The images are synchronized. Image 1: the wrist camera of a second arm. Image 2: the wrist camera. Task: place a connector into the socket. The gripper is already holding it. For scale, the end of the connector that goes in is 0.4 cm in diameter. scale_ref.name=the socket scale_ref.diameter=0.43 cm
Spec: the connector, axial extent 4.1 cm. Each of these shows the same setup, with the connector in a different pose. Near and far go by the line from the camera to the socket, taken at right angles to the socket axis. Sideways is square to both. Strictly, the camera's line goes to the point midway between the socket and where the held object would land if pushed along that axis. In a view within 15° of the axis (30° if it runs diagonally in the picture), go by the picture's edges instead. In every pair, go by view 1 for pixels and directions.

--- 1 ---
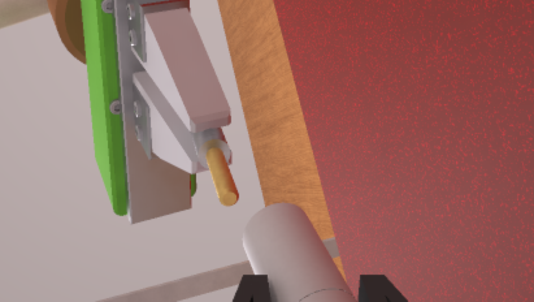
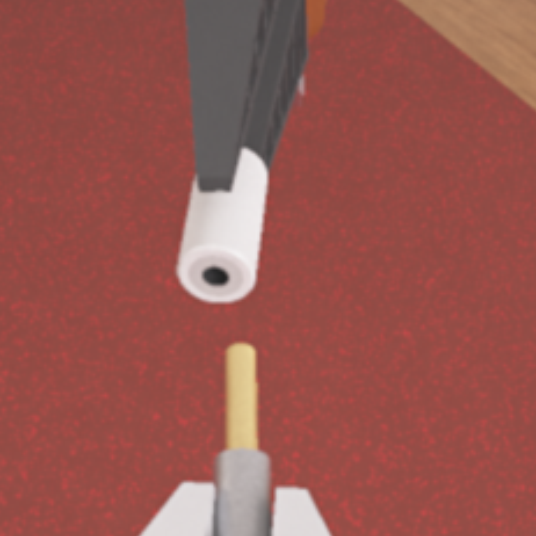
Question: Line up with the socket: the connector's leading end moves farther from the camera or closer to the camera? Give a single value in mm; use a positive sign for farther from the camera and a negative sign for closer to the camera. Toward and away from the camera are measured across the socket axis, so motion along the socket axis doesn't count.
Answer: -4
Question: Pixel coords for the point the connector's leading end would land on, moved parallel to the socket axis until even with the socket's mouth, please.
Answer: (256, 262)

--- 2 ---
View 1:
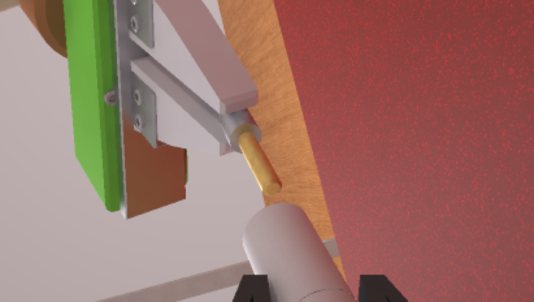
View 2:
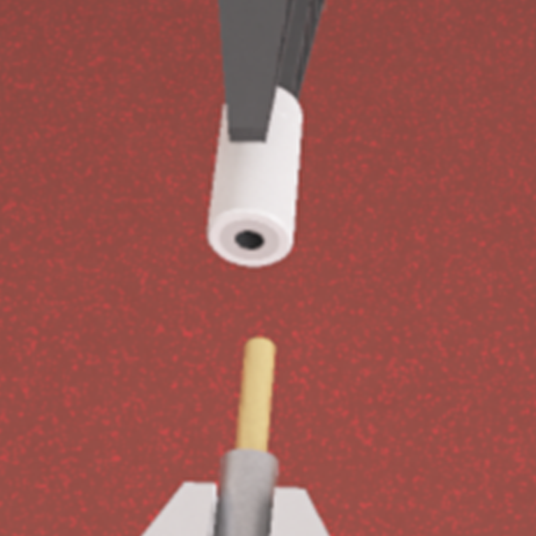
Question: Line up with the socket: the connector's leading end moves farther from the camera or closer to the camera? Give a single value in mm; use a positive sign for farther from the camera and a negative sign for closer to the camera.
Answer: -4
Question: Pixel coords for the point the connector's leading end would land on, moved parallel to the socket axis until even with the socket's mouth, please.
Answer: (300, 239)

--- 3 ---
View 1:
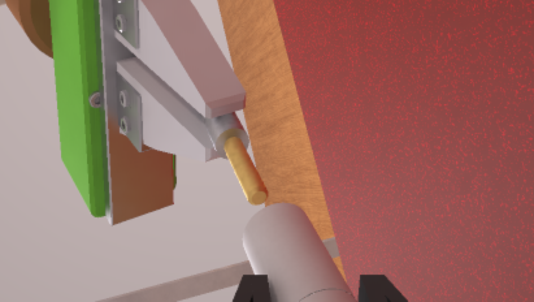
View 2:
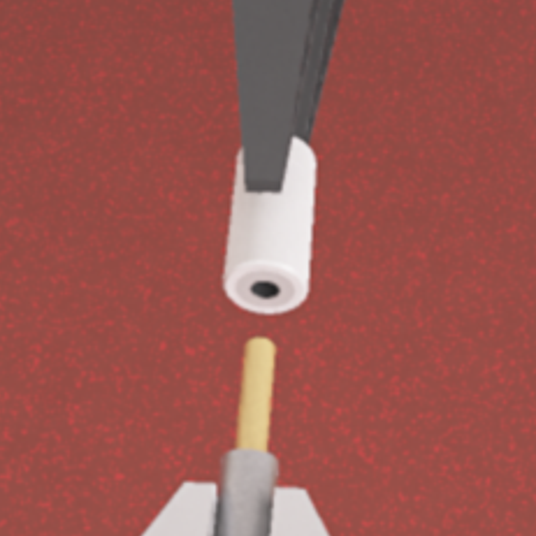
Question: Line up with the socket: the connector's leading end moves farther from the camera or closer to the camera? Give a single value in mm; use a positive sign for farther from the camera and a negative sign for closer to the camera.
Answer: 0
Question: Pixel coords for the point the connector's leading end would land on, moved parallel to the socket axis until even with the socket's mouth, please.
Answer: (275, 231)

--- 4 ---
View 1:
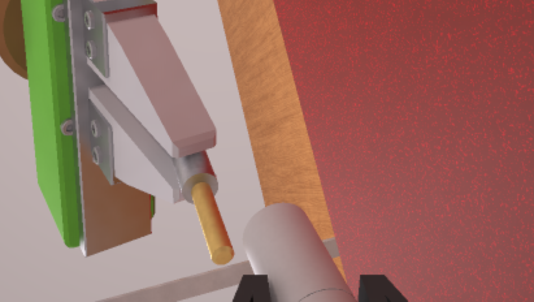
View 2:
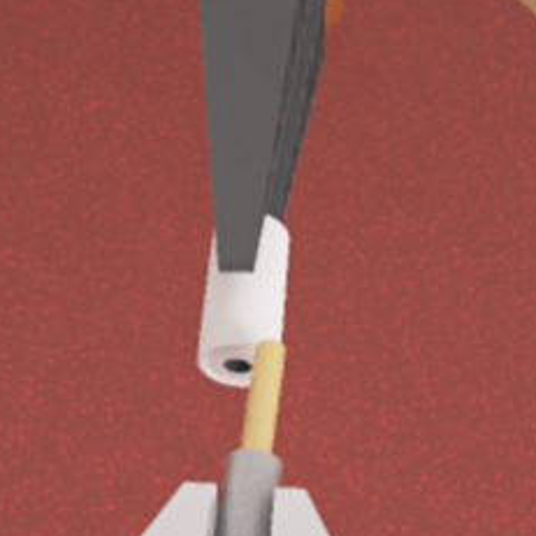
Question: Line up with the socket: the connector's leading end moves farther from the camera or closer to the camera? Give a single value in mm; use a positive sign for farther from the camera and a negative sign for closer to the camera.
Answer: -2
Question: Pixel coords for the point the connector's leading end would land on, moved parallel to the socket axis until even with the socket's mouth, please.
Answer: (226, 265)

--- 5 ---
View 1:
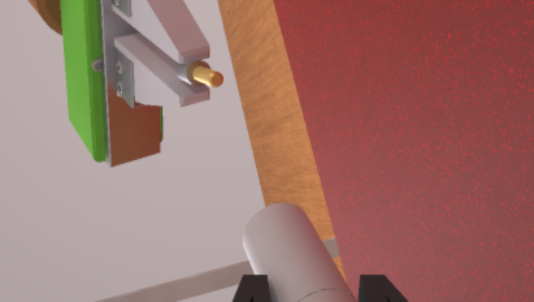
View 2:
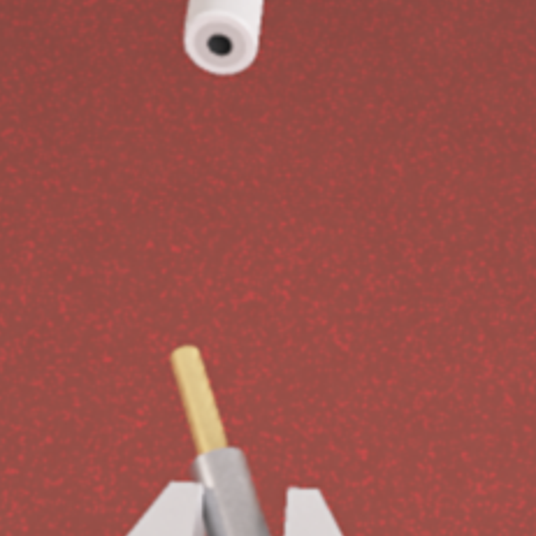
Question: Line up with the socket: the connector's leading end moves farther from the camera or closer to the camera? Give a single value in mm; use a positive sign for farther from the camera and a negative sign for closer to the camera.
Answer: -2
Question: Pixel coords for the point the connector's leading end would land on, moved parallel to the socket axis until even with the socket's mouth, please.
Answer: (297, 228)
